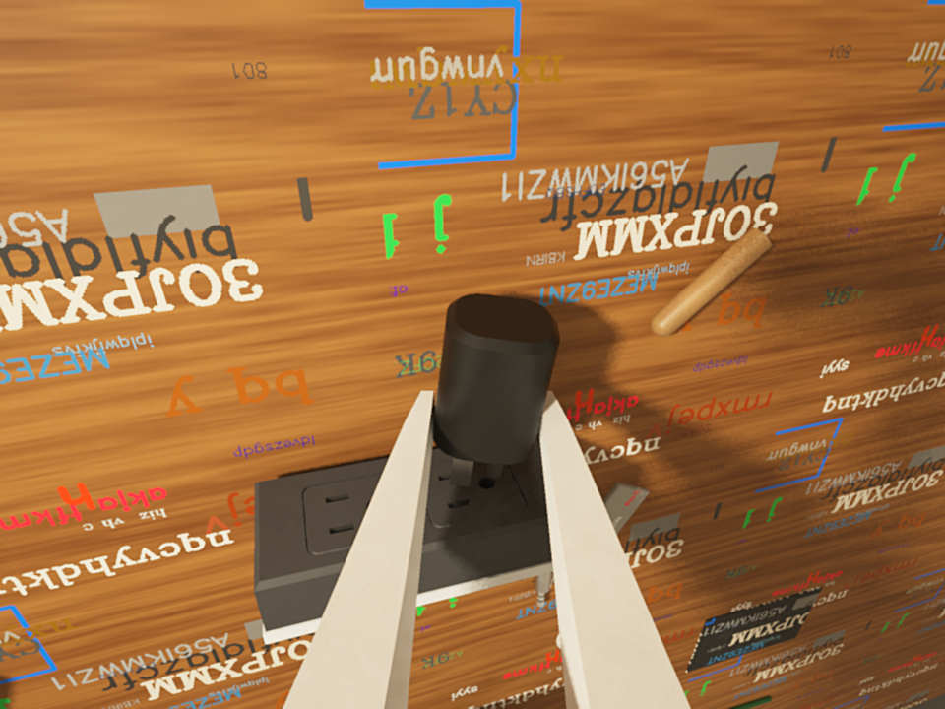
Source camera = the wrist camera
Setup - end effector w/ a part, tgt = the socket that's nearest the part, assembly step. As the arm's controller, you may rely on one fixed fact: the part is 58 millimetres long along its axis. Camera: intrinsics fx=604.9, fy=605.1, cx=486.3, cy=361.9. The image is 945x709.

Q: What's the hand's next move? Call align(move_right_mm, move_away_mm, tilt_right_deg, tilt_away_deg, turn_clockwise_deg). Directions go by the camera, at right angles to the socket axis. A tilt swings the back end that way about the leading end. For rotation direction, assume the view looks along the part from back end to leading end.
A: align(-1.9, -3.7, -7, 1, -18)
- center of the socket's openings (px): (469, 486)
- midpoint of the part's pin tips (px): (475, 472)
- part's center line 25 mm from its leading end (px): (486, 412)
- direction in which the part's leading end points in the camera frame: [-0.14, 0.82, 0.55]
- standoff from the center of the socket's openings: 3 mm
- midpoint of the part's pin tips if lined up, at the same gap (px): (469, 480)
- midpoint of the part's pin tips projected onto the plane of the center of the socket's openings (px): (475, 478)
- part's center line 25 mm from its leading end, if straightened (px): (477, 411)
